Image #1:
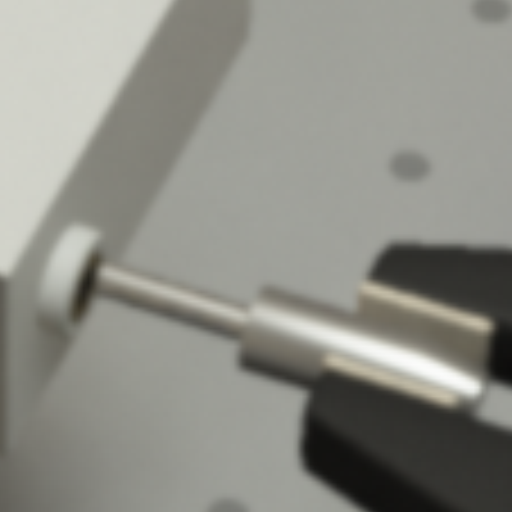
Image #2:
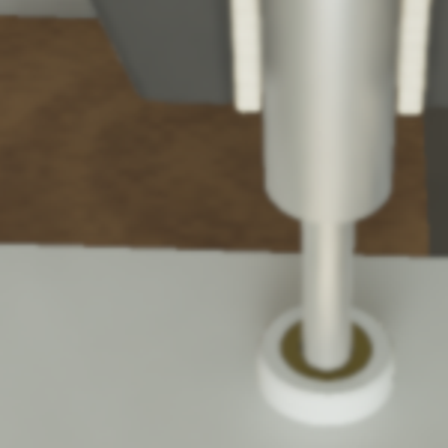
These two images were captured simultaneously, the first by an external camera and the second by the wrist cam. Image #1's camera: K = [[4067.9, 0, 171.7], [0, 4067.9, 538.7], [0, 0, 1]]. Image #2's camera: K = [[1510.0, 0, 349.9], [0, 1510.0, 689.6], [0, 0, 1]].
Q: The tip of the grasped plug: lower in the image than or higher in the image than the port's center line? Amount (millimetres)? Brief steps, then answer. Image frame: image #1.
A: Leading end at (97, 276), port at (85, 287)
Gap along the axis ≈ 1.3 mm
Pushed straight in, it lands at (86, 272)
Its miss has a component of 14.3 px toward the top of the picture
Scale that way ≈ 9.28 px/mm
Offset = 14.3 / 9.28 = 1.5 mm
Answer: 1.5 mm higher
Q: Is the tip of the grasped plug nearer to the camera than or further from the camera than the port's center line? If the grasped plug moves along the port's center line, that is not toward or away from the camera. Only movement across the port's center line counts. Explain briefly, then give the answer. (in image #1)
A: Image #1: leading end at (97, 276), port at (85, 287)
Image #2: leading end at (326, 357), port at (326, 348)
Let g be the gap along the axis, d the offset away from image #1's camera, and s the offset downward in image #1
s ≈ -1.5 mm
In image #1 it looks 0.8 mm out along the axis: 0.97 g + 0.25 d = 0.8
In image #2 it looks 0.1 mm across the axis (right is positive): -0.64 d + 0.77 s = 0.1
Solving: g = 1.3 mm, d = -2.0 mm
Answer: Nearer
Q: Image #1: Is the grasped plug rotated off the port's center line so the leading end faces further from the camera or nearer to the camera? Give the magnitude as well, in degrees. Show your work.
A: If it were straight, the grasped plug would be seen about 76° from end-on
It's seen about 77° from end-on
Its rear end leans 77 - 76 = 1° further from the camera, so its leading end points nearer to the camera
Answer: 1° nearer
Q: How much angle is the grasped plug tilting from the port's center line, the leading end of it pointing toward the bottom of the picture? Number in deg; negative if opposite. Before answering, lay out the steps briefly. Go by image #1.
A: Leading end at (97, 276)
30 mm back along its center line: (358, 361)
If it were straight, that would be at (356, 365)
The difference has a component of 4.5 px toward the top of the picture
At about 9.43 px/mm, that's 4.5 / 9.43 = 0.5 mm
Its rear end leans asin(0.5 / 30) = 1° that way, so its leading end points toward the bottom of the picture
Answer: 1
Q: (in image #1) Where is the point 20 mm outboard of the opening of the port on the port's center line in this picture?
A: (256, 346)
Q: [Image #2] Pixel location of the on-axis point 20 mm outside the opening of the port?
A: (333, 153)
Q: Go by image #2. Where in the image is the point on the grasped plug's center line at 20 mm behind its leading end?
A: (328, 159)
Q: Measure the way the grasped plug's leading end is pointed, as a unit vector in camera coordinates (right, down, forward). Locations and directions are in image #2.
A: [-0.02, 0.55, 0.83]
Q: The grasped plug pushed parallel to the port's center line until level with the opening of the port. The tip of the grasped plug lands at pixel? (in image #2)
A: (326, 368)
